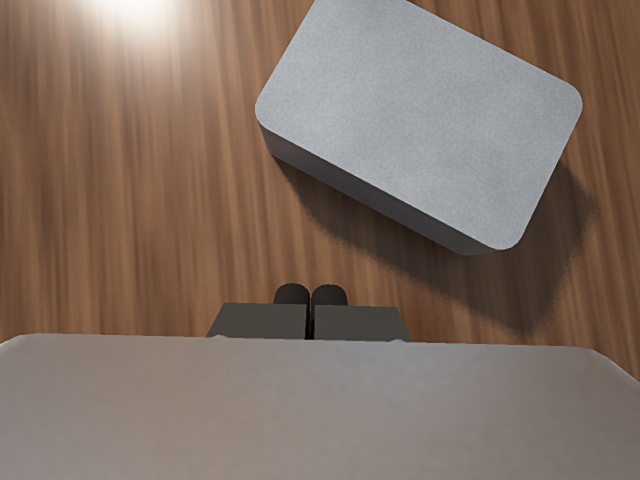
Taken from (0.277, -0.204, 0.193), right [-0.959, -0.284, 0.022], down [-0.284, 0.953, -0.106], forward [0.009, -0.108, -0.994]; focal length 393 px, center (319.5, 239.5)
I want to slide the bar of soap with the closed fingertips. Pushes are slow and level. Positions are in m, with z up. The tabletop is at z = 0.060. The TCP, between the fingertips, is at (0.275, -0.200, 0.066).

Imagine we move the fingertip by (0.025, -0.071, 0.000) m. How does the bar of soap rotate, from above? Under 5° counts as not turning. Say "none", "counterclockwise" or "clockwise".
clockwise

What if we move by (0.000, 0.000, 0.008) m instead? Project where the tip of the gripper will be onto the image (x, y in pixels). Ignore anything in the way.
(310, 299)

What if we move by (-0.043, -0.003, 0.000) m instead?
(442, 326)

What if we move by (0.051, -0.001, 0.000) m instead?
(160, 250)

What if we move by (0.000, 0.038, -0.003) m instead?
(277, 411)

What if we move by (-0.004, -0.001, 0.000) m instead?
(324, 297)
